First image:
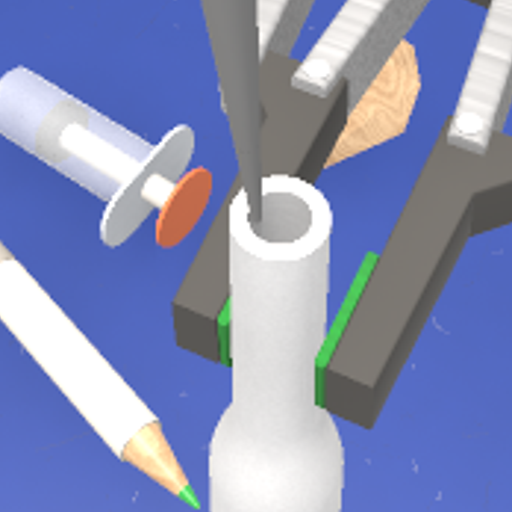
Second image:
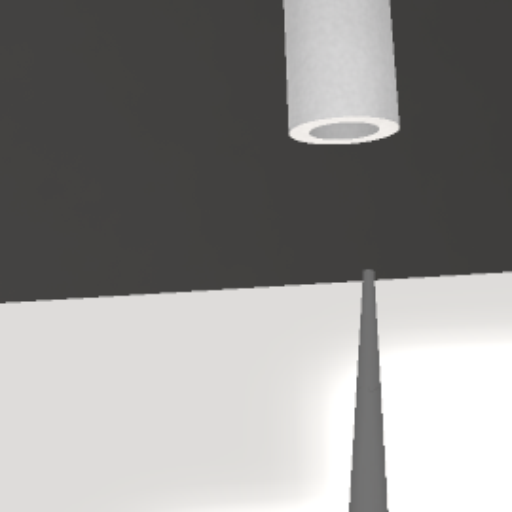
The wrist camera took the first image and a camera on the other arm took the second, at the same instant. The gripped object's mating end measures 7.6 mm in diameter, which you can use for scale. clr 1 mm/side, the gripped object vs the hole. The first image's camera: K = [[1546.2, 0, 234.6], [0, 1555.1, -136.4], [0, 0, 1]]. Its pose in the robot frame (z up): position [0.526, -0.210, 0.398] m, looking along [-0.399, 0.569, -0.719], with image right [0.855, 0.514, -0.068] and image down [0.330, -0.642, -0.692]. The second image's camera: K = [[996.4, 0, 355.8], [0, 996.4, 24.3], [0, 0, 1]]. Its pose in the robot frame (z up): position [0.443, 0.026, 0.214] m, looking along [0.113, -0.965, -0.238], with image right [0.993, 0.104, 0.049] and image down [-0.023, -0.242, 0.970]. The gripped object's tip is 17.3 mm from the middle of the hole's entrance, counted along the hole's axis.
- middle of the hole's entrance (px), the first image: [279, 217]
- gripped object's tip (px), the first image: [256, 218]
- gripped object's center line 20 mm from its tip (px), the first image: [244, 122]
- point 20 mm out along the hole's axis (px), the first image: [281, 129]
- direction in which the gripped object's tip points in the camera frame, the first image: [0.08, 0.75, 0.65]
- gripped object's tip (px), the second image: [368, 270]
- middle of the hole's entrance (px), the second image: [344, 131]
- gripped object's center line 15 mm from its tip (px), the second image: [368, 381]
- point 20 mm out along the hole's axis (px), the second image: [353, 280]
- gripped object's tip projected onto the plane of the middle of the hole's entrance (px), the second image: [361, 151]
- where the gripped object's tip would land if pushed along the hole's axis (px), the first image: [256, 292]
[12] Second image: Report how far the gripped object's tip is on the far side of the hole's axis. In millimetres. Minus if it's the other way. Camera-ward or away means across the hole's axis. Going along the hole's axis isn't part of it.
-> 13.2
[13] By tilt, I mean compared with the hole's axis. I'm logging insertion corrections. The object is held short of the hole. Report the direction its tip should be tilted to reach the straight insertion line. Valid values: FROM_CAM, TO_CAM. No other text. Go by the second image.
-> FROM_CAM
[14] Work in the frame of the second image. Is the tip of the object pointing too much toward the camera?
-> Yes
